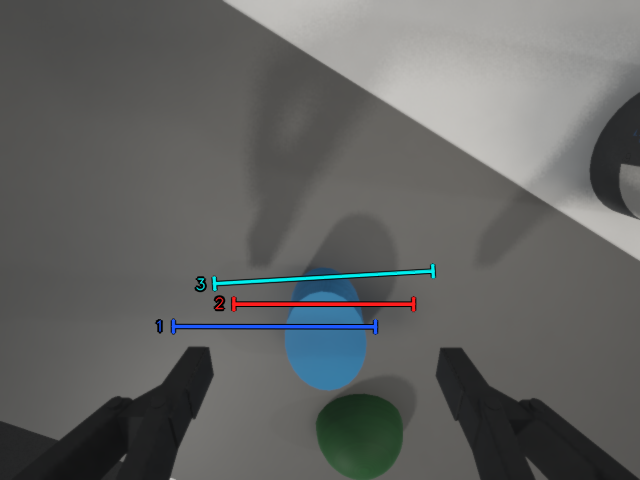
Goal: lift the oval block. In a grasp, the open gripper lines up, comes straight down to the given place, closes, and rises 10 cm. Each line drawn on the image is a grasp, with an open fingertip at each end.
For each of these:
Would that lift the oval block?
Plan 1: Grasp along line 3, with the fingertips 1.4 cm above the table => No
